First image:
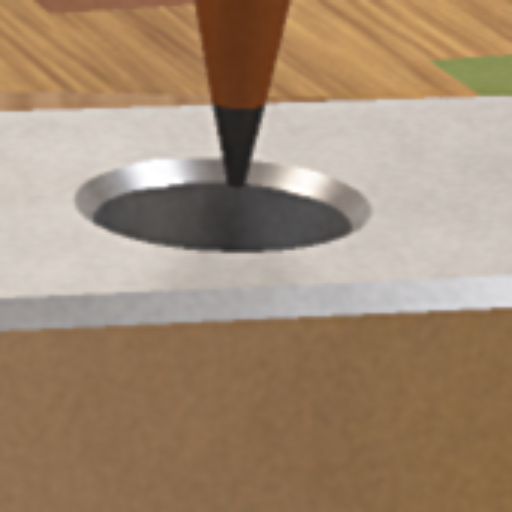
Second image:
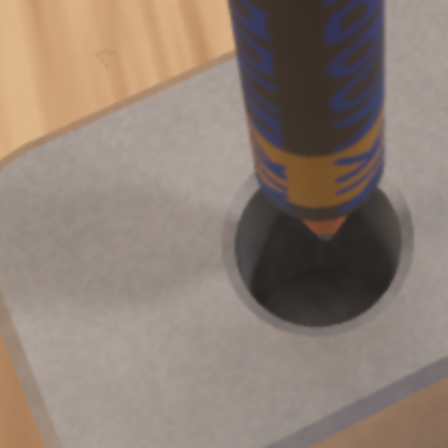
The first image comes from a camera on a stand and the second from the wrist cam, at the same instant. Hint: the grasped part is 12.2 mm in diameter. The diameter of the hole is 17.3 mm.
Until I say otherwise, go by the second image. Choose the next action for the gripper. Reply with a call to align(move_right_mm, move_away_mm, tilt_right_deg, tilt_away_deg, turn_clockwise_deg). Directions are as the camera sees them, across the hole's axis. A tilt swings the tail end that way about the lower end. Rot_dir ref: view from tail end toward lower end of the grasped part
align(-0.8, 0.1, 0, 0, 0)
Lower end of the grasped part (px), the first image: (236,184)
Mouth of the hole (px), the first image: (223,204)
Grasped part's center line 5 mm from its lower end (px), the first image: (238,111)
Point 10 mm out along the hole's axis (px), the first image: (227,57)
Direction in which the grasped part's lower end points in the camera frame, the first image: [-0.06, 0.90, 0.44]
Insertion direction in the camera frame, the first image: [-0.06, 0.89, 0.44]
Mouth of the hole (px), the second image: (318,239)
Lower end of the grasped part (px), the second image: (325,235)
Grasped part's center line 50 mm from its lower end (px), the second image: (310,41)
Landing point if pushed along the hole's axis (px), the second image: (325,239)
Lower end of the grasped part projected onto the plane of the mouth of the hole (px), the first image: (235,205)
